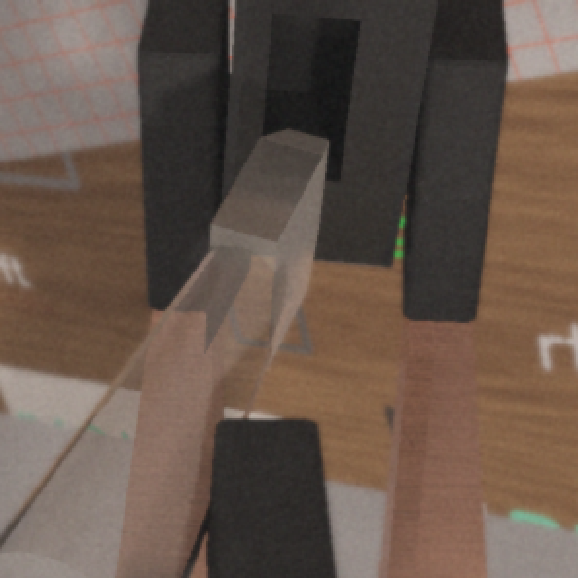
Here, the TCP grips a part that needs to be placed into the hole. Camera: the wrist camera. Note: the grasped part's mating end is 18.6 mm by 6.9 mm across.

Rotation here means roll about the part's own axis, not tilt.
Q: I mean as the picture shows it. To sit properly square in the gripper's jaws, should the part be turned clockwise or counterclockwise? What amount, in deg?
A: clockwise, 1°
